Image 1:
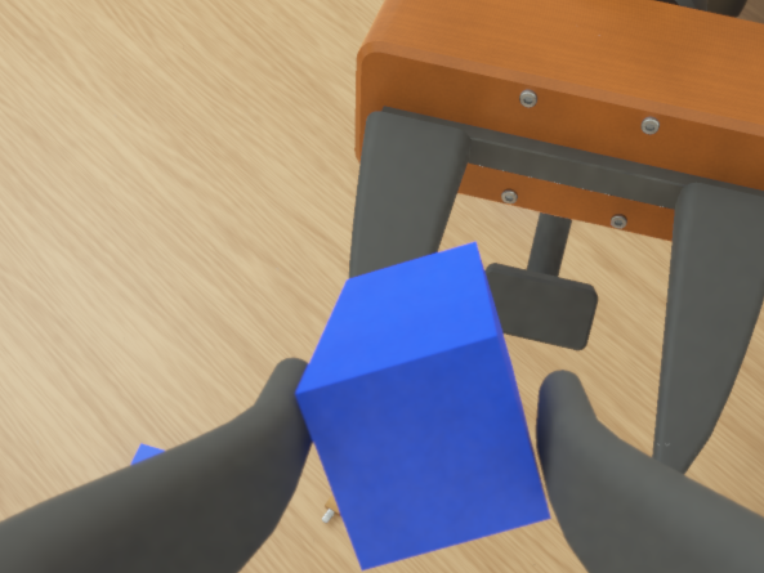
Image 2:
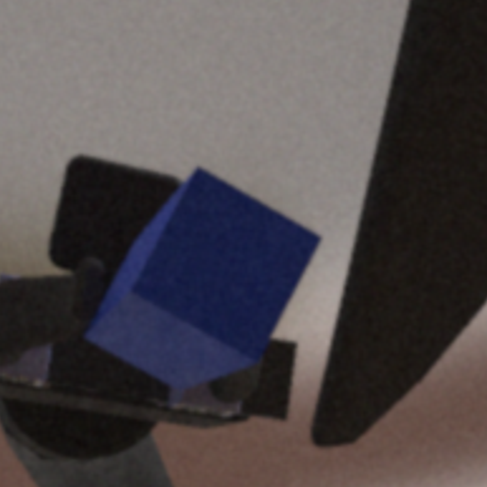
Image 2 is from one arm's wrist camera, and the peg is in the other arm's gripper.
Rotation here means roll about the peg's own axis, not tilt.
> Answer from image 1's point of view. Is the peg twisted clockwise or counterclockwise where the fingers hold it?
counterclockwise
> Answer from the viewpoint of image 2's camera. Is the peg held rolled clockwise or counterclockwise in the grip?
clockwise
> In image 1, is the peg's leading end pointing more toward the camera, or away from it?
away
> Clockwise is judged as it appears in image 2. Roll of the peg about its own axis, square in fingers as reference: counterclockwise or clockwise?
clockwise
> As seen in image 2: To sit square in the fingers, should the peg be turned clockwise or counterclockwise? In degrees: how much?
counterclockwise, 20 degrees
